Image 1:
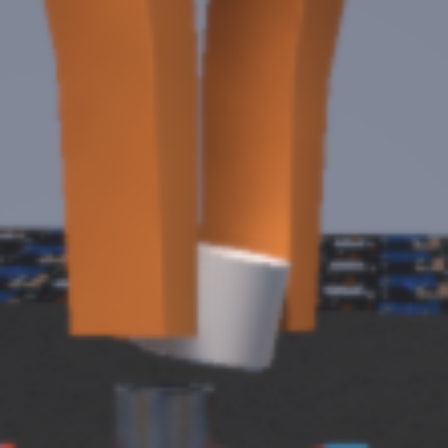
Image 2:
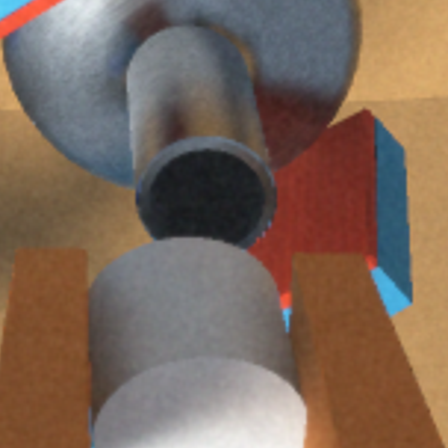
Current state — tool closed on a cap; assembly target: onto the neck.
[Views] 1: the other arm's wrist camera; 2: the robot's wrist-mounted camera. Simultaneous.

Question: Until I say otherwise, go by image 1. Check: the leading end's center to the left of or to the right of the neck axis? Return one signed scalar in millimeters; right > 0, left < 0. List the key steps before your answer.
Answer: Leading end at [198, 352], neck at [163, 386]
Gap along the axis ≈ 4.4 mm
Pushed straight on, it lands at [198, 391]
Its miss has a component of 34.7 px right
Scale that way ≈ 8.65 px/mm
Offset = 34.7 / 8.65 = 4.0 mm
Answer: 4.0

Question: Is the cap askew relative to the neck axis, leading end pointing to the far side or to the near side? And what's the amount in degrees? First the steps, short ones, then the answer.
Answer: If it were straight, the cap would be seen about 87° from end-on
It's seen about 83° from end-on
Its back end leans 87 - 83 = 4° to the near side, so its leading end points to the far side
Answer: 4° to the far side

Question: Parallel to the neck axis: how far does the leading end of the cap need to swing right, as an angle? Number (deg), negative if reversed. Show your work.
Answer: Leading end at [198, 352]
10 mm back along its center line: [215, 264]
If it were straight, that would be at [199, 262]
The difference has a component of 16.2 px right
At about 8.97 px/mm, that's 16.2 / 8.97 = 1.8 mm
Its back end leans asin(1.8 / 10) = 10° that way, so its leading end points left
Answer: 10

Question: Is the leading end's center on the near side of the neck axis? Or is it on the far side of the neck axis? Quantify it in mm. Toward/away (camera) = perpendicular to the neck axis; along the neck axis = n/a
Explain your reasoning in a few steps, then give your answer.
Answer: Image 1: leading end at [198, 352], neck at [163, 386]
Image 2: leading end at [180, 307], neck at [206, 200]
Let g be the gap along the axis, d the offset away from image 1's camera, and s the offset to the right in image 1
s ≈ 4.0 mm
In image 1 it looks 3.9 mm out along the axis: 1.0 g + 0.08 d = 3.9
In image 2 it looks -3.5 mm across the axis (right is positive): 0.87 d + 0.5 s = -3.5
Solving: g = 4.4 mm, d = -6.3 mm
Answer: 6.3 mm to the near side

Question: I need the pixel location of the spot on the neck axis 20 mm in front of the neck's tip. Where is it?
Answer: [164, 214]

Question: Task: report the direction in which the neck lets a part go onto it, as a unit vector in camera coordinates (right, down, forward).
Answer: [0.00, 0.99, 0.16]

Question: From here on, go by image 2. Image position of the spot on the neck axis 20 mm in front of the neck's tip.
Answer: [233, 370]

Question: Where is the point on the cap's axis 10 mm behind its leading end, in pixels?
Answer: [197, 415]

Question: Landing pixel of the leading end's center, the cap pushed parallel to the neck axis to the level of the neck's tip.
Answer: [176, 273]
